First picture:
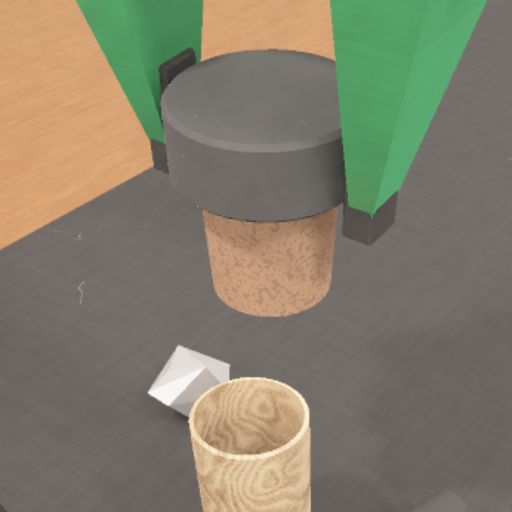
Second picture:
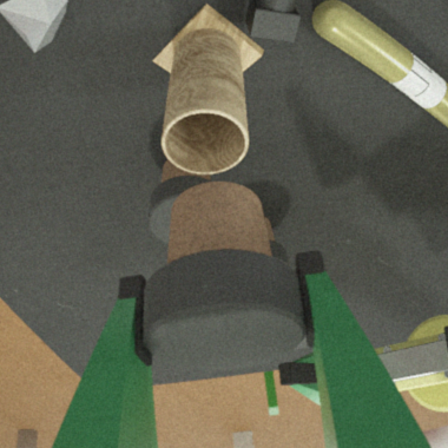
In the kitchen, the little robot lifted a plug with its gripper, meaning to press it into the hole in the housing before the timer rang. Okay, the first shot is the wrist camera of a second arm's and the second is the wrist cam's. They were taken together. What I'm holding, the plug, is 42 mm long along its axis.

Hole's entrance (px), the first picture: [249, 415]
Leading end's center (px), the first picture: [272, 279]
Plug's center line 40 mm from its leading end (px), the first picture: [267, 106]
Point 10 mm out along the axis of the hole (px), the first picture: [246, 386]
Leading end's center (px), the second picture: [216, 212]
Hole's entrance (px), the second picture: [205, 144]
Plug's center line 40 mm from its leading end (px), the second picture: [224, 335]
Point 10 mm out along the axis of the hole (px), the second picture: [204, 162]
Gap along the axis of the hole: 39.9 mm
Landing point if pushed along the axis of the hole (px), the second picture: [215, 129]
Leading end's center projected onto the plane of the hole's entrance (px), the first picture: [278, 408]

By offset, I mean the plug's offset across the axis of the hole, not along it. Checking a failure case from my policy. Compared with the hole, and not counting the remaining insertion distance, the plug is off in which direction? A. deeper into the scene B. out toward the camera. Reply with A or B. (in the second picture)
B

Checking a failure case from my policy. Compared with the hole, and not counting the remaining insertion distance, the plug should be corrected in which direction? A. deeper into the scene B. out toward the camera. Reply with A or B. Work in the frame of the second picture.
A
